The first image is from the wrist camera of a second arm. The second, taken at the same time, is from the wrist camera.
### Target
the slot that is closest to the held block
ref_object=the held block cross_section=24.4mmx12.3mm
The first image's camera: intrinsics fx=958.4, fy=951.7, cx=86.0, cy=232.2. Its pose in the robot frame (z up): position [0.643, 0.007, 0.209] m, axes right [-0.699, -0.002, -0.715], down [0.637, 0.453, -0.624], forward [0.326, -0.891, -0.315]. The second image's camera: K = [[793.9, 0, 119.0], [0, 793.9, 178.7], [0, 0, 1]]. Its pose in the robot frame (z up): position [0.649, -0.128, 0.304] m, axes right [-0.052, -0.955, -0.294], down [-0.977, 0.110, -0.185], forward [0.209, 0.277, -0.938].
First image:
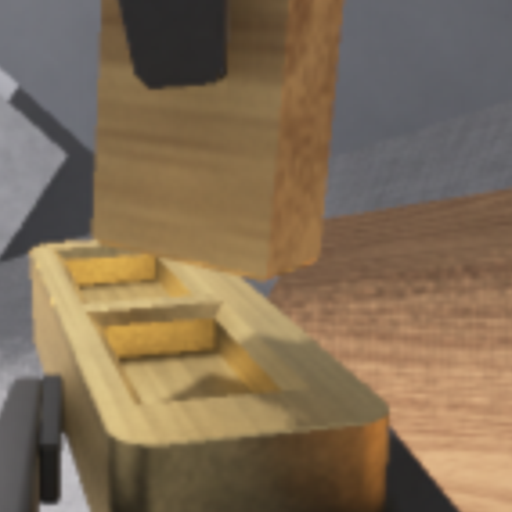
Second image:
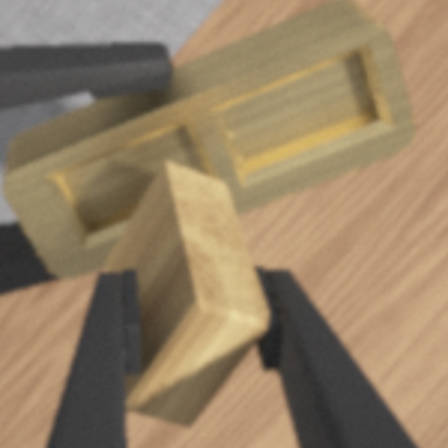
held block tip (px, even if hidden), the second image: [163, 219]

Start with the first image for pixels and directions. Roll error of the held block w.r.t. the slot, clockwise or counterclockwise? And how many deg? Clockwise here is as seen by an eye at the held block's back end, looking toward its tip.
40.5° counterclockwise
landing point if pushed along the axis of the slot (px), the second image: [158, 191]
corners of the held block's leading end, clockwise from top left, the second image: [167, 163], [217, 182], [160, 271], [112, 255]
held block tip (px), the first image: [202, 254]
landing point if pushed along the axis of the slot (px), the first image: [202, 333]

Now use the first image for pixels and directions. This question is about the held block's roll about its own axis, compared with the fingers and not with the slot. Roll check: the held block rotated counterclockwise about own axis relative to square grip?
no
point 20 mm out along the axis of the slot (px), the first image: [184, 181]
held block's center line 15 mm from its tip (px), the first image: [210, 130]
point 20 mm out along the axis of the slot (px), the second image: [143, 244]
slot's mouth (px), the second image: [135, 186]
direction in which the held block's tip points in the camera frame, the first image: [-0.04, 0.97, 0.22]

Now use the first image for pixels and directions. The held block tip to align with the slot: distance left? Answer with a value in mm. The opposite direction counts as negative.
2.1
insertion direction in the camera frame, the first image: [0.03, 0.97, 0.24]
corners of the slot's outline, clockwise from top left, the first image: [100, 315], [214, 306], [290, 383], [147, 397]

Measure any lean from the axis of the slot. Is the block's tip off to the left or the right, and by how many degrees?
The left, 3.7°

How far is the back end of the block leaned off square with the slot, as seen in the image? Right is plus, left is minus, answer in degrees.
3.7°

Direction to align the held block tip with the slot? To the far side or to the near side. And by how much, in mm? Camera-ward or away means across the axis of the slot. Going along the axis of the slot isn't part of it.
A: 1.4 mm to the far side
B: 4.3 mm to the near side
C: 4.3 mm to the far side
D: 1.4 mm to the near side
B

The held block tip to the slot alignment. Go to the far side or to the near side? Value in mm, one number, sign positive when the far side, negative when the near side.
-4.3
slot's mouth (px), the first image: [185, 345]
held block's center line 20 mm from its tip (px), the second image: [178, 292]
